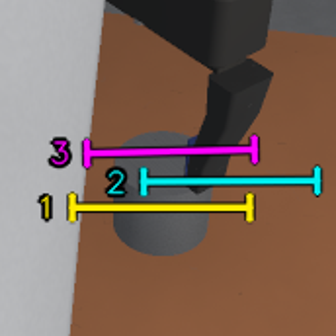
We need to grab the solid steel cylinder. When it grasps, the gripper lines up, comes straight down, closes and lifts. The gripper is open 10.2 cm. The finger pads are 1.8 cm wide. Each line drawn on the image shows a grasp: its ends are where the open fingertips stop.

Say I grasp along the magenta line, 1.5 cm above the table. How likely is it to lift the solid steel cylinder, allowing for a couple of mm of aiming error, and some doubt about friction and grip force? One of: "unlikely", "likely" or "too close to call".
unlikely
